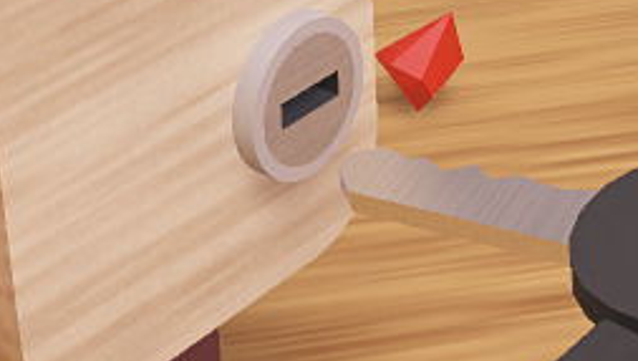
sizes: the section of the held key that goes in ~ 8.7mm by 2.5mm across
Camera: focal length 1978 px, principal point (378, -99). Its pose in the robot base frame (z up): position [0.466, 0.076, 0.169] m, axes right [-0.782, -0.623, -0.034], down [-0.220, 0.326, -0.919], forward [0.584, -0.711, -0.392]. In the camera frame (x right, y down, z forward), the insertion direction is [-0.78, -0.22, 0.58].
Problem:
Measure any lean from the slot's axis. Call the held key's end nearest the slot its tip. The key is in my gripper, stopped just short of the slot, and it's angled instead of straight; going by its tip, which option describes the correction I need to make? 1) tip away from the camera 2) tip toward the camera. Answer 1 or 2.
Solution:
1
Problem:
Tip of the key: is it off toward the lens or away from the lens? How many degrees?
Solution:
Toward the lens, 7°
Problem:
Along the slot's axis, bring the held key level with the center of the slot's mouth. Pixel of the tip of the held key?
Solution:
(254, 133)
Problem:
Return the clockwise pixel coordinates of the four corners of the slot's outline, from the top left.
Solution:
(280, 104), (337, 69), (339, 95), (281, 130)
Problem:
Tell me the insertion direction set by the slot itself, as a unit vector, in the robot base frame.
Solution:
[1.00, 0.00, 0.00]
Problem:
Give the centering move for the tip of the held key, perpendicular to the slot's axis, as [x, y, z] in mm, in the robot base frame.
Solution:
[0.0, -8.7, 0.0]
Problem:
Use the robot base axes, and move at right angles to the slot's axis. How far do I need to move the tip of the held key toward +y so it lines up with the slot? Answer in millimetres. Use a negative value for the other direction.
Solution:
-8.7
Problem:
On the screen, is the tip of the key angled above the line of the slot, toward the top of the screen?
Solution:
No
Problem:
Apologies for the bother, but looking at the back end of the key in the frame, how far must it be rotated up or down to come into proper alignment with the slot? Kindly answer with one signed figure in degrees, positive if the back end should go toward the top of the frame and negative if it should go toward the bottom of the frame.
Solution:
-7°
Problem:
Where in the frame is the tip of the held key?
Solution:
(345, 169)
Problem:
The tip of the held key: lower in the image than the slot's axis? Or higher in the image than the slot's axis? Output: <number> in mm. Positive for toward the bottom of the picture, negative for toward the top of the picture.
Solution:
5.3
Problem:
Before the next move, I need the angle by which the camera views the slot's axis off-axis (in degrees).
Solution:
54°
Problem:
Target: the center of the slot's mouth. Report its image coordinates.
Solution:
(310, 99)
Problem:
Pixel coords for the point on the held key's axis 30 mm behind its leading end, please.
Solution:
(629, 236)
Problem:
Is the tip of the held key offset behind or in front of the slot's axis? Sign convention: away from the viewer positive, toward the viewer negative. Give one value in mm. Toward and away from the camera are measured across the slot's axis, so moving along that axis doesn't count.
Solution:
-7.0
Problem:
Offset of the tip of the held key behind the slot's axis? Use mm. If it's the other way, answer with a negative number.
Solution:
-7.0
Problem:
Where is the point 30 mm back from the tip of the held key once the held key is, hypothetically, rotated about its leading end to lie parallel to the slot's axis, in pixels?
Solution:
(604, 269)
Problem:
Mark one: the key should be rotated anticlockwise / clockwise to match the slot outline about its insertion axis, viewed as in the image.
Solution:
clockwise
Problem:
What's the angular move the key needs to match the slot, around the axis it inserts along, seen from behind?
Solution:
7 degrees clockwise
